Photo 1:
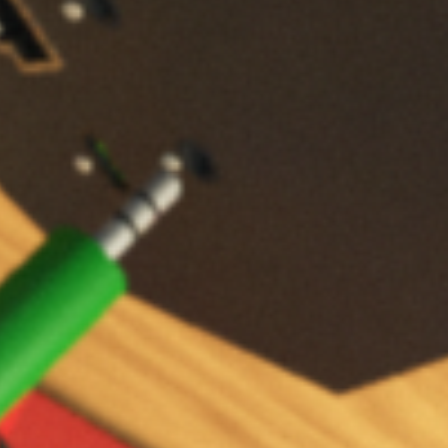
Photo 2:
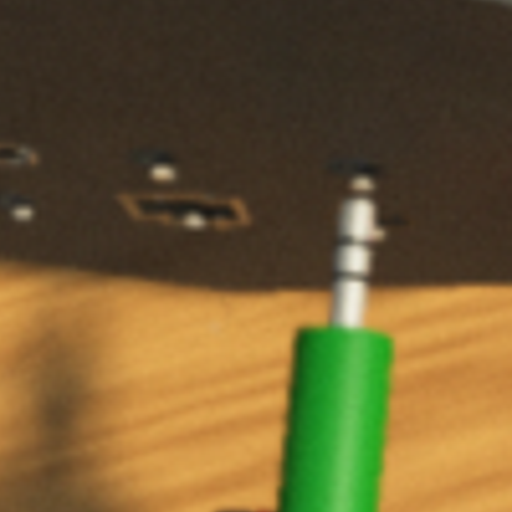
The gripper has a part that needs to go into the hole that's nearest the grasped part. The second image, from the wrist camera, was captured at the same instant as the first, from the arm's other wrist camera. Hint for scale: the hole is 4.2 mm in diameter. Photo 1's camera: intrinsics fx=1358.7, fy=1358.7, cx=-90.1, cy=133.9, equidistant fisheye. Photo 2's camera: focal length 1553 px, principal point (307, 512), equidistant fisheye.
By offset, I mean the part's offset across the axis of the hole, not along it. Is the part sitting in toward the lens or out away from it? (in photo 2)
out
